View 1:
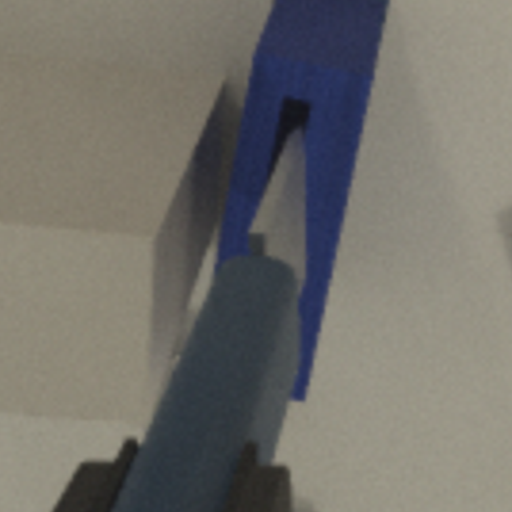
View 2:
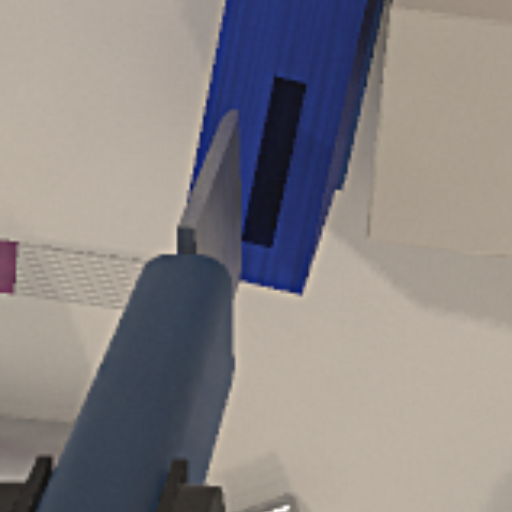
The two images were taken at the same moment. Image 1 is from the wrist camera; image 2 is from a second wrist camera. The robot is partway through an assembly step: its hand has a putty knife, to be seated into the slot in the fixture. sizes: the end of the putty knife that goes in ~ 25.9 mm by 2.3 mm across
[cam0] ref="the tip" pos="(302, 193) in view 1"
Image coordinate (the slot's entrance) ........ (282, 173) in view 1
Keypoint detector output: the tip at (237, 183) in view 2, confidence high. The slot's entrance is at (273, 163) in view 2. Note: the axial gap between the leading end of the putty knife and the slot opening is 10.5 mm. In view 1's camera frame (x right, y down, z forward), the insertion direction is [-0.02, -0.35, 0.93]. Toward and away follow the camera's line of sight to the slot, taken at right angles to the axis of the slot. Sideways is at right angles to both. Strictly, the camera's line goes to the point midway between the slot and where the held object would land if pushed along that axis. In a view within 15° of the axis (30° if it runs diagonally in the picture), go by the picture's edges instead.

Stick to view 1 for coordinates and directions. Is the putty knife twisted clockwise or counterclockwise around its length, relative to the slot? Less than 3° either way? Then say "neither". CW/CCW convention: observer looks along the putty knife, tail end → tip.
Counterclockwise
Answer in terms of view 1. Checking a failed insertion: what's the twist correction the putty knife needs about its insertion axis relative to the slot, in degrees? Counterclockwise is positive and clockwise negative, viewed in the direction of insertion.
-12°
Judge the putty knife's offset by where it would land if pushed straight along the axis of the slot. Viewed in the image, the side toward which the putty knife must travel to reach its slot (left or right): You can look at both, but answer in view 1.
Left
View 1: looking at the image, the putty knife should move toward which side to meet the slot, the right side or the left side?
the left side
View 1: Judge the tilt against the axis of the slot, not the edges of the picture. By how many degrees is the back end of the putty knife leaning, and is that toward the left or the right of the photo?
2°, toward the left.
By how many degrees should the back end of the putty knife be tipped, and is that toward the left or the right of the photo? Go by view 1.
2°, toward the right.
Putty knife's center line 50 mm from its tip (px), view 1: (263, 303)
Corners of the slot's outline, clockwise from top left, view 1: (282, 96), (312, 102), (282, 248), (254, 243)
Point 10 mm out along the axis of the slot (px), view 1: (277, 192)
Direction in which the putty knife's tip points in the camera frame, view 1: [0.01, -0.34, 0.94]
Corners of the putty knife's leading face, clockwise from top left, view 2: (231, 109), (239, 109), (242, 254), (234, 254)
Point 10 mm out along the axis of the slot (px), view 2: (264, 183)
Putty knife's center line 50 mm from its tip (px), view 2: (194, 306)
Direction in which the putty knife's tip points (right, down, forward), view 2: [0.01, -0.34, 0.94]
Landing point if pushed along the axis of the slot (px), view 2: (246, 162)
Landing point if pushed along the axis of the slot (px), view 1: (306, 174)
